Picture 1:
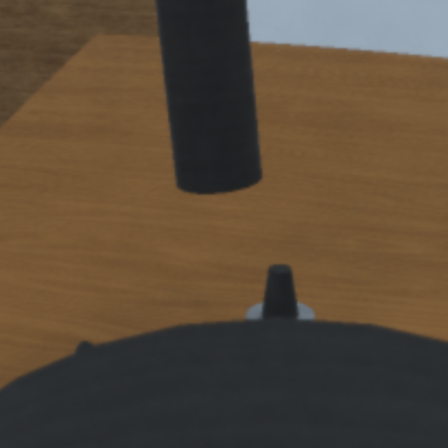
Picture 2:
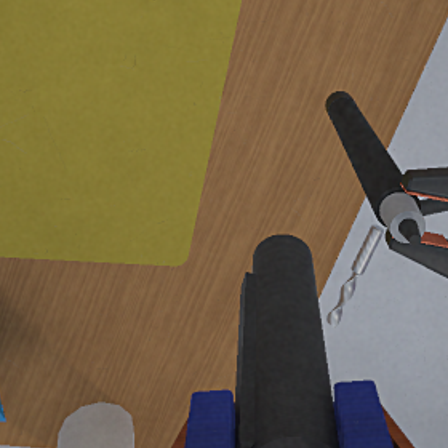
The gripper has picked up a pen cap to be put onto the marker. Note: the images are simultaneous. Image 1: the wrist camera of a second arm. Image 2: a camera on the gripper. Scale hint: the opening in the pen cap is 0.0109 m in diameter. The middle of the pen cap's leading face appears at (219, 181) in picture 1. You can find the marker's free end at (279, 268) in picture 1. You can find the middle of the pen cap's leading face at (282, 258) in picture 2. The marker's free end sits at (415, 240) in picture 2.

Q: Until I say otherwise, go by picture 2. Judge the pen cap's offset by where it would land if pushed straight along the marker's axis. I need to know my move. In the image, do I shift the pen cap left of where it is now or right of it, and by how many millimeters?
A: Right of it, 32 mm
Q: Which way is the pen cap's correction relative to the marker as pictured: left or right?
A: Right
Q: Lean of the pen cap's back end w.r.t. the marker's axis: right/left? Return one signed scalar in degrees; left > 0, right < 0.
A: 2
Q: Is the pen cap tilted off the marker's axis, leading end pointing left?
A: No
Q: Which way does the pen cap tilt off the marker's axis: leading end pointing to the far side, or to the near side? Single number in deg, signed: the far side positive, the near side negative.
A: -3
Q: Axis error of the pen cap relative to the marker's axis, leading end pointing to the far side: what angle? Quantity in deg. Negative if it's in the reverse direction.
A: -3
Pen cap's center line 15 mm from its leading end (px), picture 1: (210, 94)
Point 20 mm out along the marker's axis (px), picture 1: (279, 119)
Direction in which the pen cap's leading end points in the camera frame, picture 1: [0.09, 0.93, 0.35]
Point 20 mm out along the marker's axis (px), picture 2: (441, 287)
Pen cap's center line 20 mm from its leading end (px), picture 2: (285, 315)
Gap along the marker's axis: 3 mm
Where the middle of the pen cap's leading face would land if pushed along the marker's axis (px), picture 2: (281, 252)
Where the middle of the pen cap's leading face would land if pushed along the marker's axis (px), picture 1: (219, 197)
